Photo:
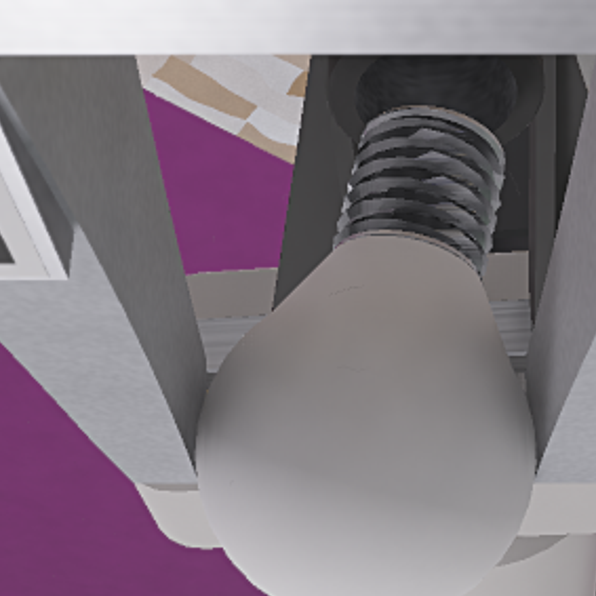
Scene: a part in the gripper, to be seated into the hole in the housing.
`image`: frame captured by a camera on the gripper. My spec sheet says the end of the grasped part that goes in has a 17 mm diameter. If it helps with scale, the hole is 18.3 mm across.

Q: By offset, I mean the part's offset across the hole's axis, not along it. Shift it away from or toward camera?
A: Toward

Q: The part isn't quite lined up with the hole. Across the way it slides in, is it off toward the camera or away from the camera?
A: away

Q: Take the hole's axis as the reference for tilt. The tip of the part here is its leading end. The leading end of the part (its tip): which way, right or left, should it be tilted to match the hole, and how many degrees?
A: Left, 12°
